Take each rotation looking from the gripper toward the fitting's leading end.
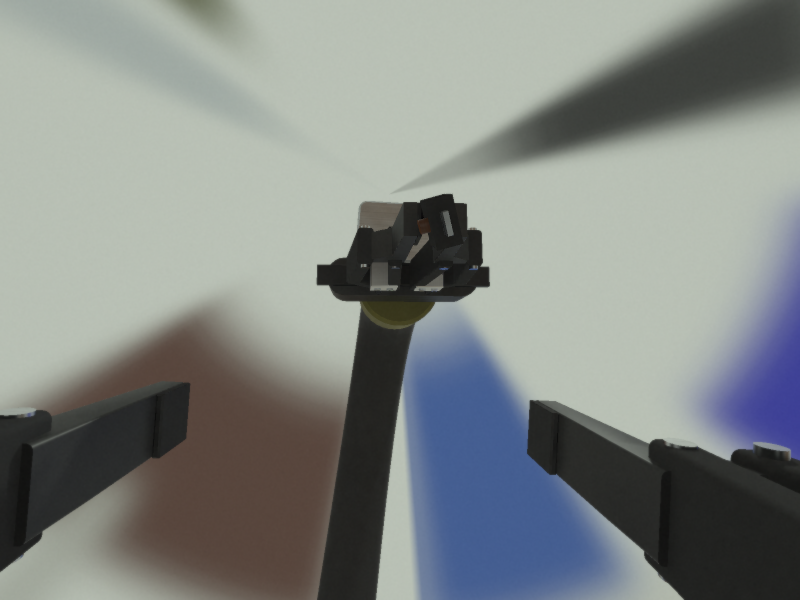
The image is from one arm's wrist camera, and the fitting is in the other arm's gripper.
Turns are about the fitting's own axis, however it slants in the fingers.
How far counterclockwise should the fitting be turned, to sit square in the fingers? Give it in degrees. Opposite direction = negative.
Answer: +16
